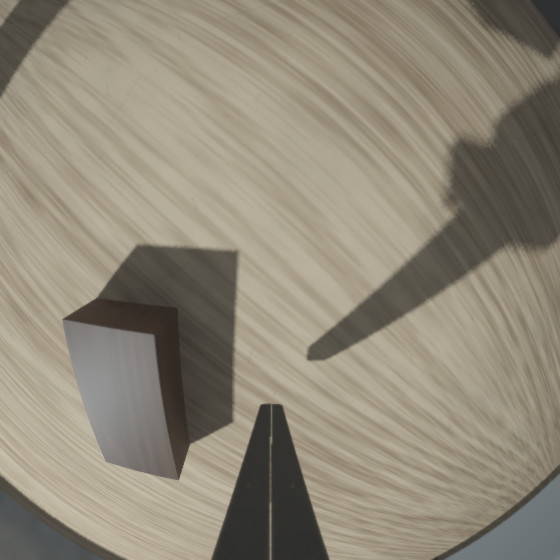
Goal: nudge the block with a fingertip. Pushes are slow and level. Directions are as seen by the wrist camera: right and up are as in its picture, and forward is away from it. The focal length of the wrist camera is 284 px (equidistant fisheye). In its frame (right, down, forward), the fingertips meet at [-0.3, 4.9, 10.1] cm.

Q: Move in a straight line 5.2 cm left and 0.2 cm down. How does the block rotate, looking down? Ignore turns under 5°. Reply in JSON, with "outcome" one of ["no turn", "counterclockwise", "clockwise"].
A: {"outcome": "no turn"}

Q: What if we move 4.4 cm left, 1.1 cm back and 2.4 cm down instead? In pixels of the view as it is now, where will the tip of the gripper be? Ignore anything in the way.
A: [160, 463]

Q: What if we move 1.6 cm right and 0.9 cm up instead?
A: [313, 385]

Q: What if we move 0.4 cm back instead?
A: [270, 412]

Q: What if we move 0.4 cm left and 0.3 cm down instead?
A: [261, 414]
